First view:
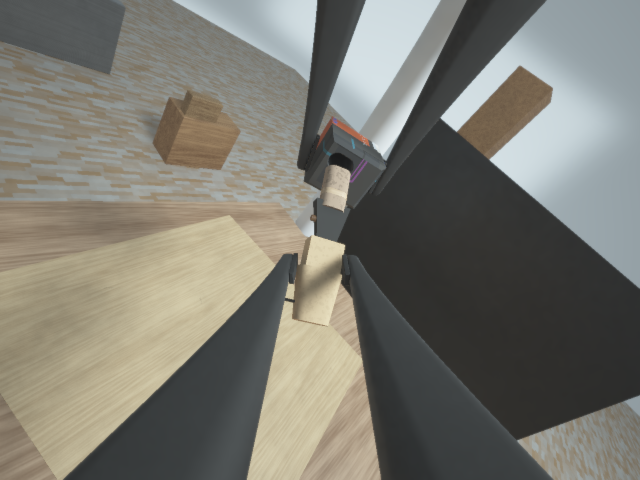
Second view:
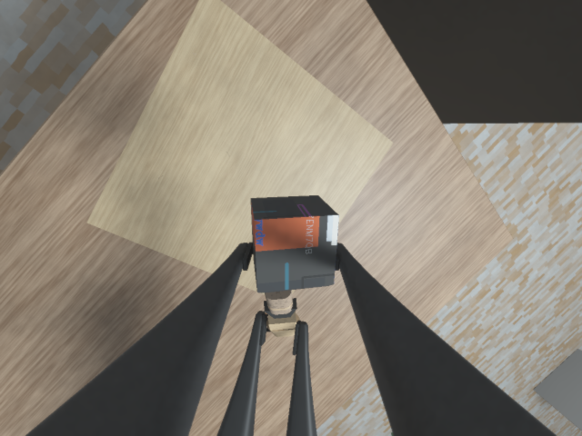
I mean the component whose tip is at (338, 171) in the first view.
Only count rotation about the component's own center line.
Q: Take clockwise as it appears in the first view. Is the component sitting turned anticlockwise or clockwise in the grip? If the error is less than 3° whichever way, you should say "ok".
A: Clockwise
